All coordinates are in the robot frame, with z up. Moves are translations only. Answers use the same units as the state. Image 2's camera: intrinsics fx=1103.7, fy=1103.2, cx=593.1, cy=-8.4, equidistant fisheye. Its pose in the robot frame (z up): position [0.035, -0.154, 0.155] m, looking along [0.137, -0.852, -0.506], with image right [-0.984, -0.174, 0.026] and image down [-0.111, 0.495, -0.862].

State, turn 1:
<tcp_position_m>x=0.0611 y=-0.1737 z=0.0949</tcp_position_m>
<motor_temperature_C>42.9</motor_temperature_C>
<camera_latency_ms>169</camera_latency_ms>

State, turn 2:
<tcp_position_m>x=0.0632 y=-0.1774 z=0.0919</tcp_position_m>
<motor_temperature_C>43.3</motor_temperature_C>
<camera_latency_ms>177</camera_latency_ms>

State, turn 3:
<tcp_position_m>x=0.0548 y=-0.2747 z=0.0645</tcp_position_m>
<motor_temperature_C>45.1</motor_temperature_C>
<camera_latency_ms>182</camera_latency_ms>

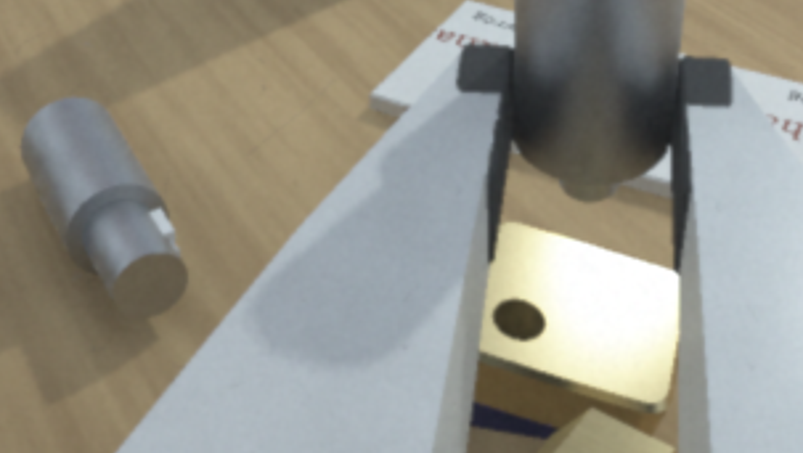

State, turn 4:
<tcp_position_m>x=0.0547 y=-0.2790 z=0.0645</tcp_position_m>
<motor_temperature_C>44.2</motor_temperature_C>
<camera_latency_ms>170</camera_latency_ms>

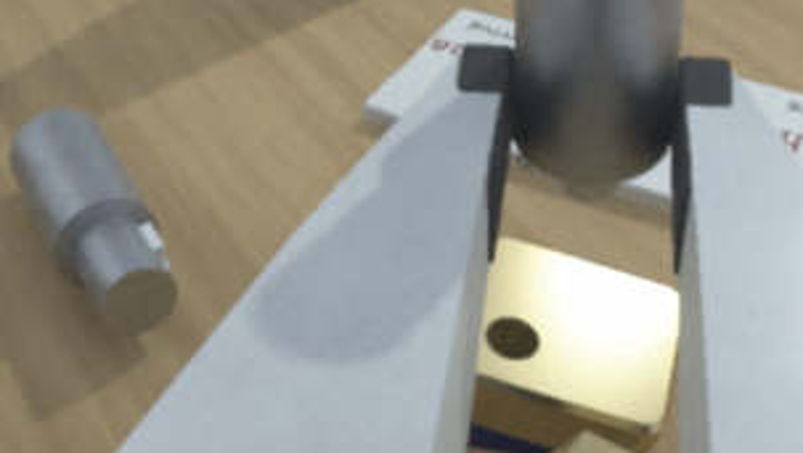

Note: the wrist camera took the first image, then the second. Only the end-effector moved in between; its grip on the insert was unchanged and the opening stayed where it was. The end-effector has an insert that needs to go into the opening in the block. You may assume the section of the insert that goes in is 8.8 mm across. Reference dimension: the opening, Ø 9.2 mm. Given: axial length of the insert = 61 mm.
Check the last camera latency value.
170 ms

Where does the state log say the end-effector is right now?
x=0.0547 y=-0.2790 z=0.0645

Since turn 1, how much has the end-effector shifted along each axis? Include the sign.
x=-0.0064 y=-0.1053 z=-0.0304
